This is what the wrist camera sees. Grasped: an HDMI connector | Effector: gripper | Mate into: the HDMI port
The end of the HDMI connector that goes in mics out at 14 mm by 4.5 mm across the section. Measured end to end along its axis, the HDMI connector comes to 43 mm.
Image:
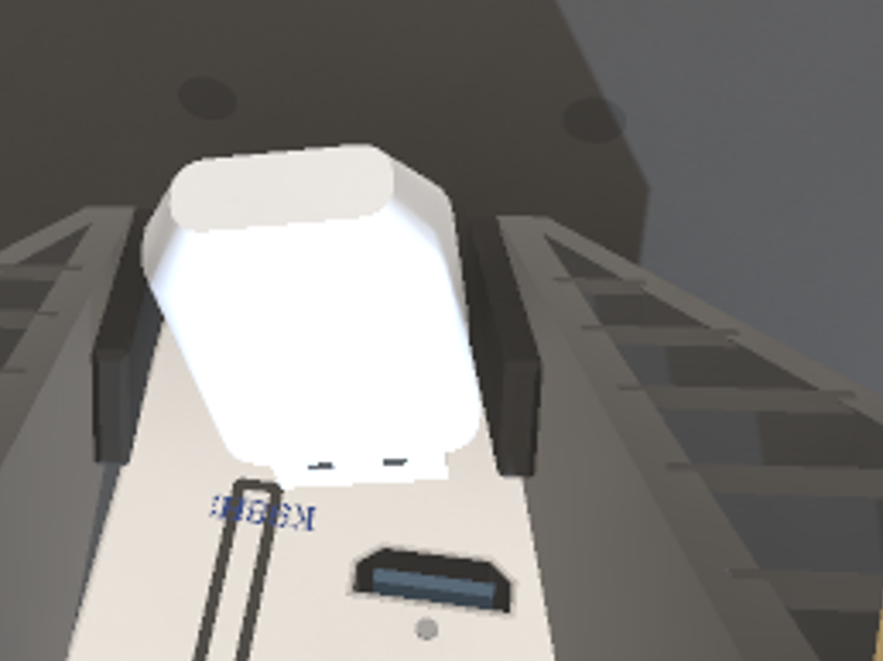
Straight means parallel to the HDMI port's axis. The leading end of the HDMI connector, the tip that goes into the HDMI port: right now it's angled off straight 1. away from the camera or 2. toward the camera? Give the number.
1
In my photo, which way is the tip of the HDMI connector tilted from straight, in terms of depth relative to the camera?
Away from the camera
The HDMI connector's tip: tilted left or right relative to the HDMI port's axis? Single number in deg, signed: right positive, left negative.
5
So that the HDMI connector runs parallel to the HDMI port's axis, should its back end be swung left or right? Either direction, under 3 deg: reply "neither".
right
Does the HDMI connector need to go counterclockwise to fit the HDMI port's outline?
No
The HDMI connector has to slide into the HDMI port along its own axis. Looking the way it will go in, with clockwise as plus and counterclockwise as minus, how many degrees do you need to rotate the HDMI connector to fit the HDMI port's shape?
+9°
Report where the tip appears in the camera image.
[363, 459]
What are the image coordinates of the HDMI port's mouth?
[433, 578]
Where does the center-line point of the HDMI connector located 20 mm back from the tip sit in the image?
[330, 352]
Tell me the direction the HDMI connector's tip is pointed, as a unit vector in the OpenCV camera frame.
[0.20, 0.54, 0.82]
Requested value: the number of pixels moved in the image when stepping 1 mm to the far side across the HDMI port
9.6
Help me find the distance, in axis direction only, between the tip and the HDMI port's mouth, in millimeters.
20.4
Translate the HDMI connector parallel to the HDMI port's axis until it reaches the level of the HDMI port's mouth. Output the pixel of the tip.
[370, 581]
